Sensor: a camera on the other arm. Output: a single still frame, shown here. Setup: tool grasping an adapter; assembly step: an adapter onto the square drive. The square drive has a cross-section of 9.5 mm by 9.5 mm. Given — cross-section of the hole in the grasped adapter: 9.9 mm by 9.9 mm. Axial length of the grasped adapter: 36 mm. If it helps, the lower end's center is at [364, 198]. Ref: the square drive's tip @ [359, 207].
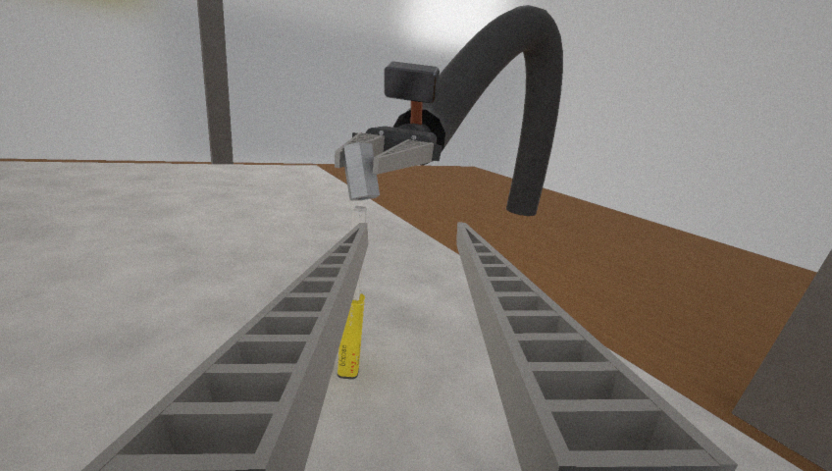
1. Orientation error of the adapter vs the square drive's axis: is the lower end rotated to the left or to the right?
right

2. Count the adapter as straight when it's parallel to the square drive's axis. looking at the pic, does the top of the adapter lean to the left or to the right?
left

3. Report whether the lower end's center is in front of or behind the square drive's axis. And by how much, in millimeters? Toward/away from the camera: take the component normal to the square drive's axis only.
Can't tell exactly from this view: somewhere between 3 mm in front and 8 mm behind. I'd look again from closer, or from another side.

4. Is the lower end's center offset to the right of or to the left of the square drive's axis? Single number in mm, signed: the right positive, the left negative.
3

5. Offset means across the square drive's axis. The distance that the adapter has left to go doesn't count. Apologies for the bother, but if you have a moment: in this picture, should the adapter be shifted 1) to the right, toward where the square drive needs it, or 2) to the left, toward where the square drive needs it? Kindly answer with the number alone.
2

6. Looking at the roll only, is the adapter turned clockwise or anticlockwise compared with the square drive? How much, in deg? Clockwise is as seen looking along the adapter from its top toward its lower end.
clockwise, 12.0°

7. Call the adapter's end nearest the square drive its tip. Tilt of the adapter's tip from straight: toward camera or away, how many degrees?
Toward, 22.9°

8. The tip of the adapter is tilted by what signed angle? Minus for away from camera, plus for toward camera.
+22.9°
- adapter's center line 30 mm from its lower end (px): [358, 156]
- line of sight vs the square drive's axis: 72.9°
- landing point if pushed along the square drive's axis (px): [364, 207]
